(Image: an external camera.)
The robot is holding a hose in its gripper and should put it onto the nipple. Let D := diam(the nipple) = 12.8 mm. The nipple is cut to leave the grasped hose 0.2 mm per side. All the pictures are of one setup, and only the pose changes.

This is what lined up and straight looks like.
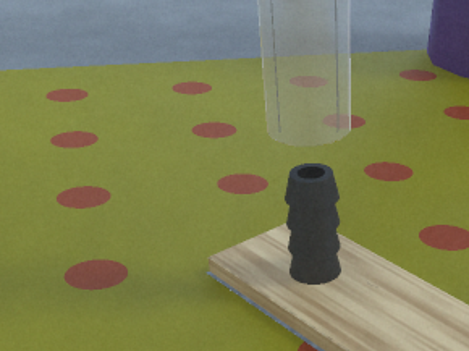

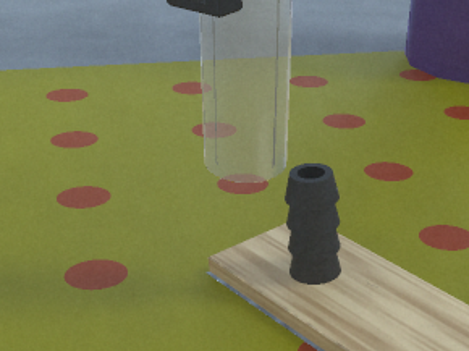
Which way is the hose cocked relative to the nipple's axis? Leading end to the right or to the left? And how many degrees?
5.2 degrees left
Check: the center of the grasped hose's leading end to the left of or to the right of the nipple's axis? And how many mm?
14.7 mm left
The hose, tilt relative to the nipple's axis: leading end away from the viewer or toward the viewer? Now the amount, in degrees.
5.1 degrees away
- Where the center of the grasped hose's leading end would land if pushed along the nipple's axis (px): (246, 174)
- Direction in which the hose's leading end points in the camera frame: [-0.06, 0.71, 0.70]

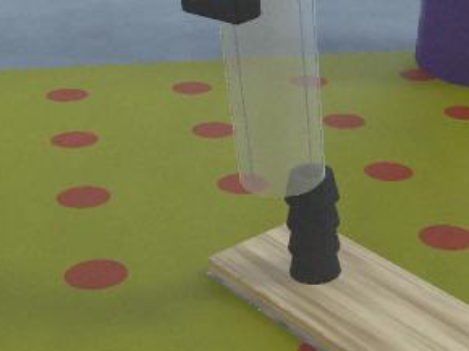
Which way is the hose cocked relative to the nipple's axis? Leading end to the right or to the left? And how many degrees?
1.6 degrees right
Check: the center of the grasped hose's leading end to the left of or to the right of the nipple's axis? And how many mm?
6.4 mm left
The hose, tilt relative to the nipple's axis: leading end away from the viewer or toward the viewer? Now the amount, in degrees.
1.6 degrees away
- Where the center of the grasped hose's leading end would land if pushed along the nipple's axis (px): (283, 191)
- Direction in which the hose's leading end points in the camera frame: [0.07, 0.75, 0.66]

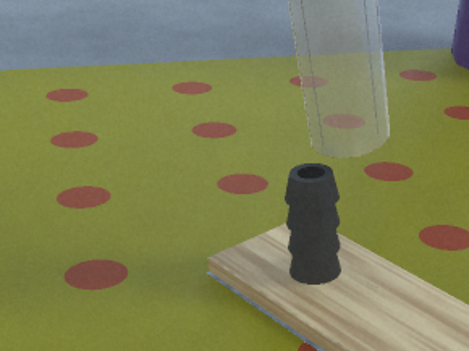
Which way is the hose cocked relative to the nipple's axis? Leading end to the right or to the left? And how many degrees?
6.1 degrees right
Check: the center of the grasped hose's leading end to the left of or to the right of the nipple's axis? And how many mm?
9.3 mm right
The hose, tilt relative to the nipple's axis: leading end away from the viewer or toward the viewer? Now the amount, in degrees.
4.9 degrees away
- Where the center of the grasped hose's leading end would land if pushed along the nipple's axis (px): (350, 154)
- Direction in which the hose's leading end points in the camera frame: [0.15, 0.70, 0.70]

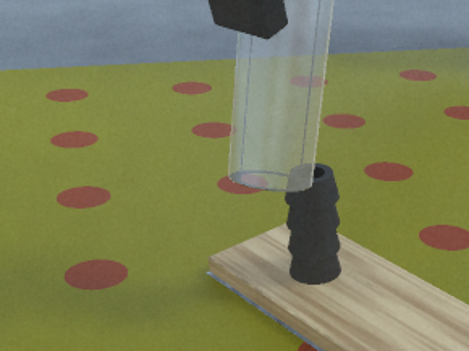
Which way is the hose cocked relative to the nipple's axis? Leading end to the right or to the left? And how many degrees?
9.5 degrees left
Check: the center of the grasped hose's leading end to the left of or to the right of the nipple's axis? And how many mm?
9.3 mm left
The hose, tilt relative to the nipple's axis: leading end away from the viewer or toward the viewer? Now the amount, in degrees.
12.6 degrees toward
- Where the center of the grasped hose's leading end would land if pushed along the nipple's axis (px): (270, 191)
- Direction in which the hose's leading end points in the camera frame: [-0.12, 0.89, 0.45]

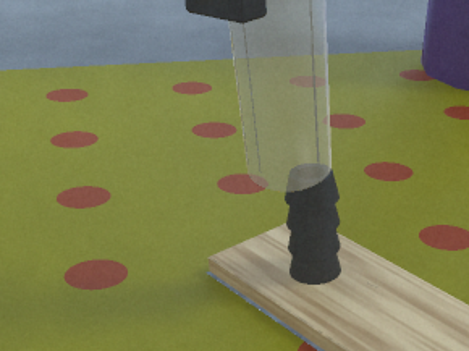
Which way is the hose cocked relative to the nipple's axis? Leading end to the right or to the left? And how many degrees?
1.0 degrees right
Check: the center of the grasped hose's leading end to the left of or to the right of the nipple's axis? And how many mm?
4.7 mm left
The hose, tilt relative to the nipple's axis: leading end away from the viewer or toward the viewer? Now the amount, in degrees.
9.6 degrees away
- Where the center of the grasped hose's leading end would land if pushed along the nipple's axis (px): (290, 185)
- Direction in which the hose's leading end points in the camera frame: [0.05, 0.65, 0.76]

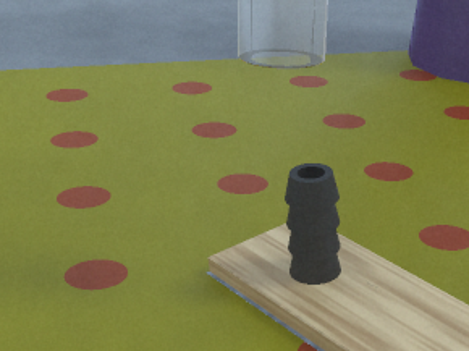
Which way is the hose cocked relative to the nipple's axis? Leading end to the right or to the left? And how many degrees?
5.0 degrees left
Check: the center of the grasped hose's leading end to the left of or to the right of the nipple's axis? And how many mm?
5.2 mm left
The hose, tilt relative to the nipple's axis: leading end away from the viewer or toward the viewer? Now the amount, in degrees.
6.1 degrees toward
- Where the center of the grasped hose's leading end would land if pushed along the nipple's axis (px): (288, 166)
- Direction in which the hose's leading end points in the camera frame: [-0.04, 0.83, 0.55]

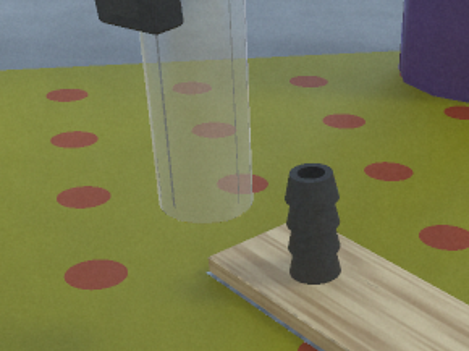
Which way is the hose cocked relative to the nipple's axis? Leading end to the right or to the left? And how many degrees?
2.8 degrees left
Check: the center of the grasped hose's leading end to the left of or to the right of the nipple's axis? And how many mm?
22.7 mm left
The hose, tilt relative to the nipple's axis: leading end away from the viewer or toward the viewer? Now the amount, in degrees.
0.7 degrees away
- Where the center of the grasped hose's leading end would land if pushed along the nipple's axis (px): (210, 234)
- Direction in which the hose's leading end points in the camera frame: [-0.01, 0.76, 0.65]
